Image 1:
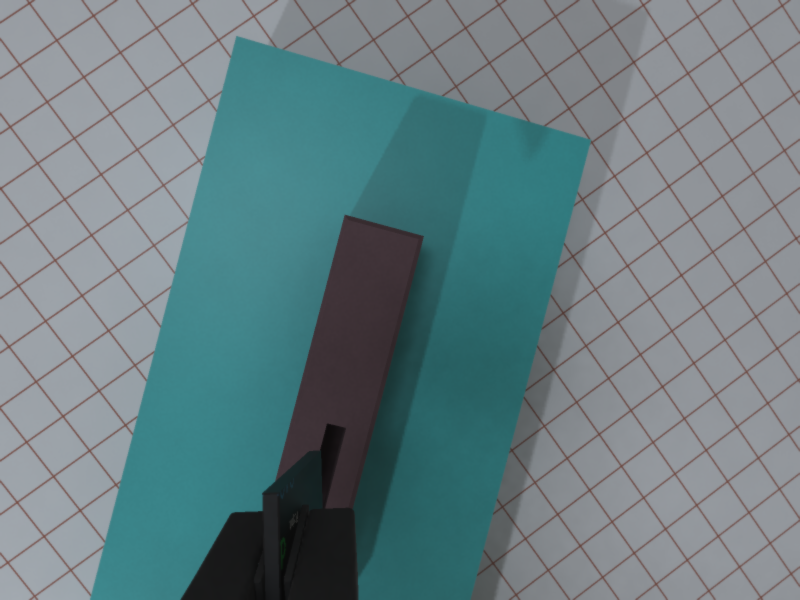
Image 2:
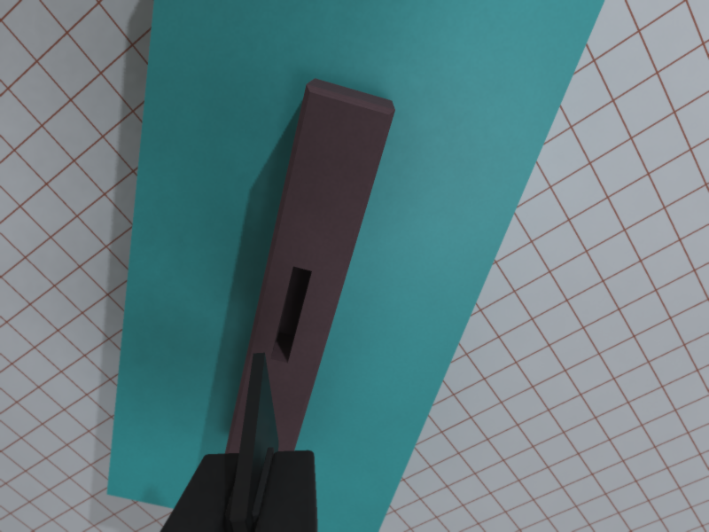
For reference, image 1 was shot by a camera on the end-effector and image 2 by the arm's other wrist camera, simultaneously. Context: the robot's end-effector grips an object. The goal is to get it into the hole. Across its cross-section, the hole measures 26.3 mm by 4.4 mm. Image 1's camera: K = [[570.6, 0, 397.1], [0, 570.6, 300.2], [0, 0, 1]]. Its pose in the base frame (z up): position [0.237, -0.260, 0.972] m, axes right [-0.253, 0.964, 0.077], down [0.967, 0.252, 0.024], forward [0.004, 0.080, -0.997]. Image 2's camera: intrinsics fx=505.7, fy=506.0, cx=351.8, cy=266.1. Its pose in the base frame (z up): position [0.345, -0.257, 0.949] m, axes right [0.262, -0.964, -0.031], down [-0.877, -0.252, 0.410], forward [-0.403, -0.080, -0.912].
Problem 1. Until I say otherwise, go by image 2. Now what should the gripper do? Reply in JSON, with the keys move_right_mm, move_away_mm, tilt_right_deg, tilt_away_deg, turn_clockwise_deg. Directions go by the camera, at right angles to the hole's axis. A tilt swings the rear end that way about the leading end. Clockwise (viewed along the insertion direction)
{"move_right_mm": 0.0, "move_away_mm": -2.8, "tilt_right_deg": -8, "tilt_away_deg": -5, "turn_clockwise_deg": 17}
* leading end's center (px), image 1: [317, 520]
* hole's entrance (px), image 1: [321, 482]
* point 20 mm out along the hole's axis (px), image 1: [315, 518]
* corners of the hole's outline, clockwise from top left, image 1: [326, 423], [346, 427], [316, 541], [297, 537]
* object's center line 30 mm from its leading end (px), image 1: [276, 589]
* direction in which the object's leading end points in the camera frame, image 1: [0.03, 0.10, 0.99]
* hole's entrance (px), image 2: [290, 316]
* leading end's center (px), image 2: [266, 399]
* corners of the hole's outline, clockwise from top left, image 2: [293, 266], [312, 271], [287, 363], [270, 358]
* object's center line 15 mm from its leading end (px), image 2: [260, 466]
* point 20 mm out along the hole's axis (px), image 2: [276, 366]
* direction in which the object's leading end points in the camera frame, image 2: [-0.07, -0.52, 0.85]
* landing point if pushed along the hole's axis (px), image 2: [287, 326]
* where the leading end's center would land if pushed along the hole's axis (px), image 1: [325, 470]
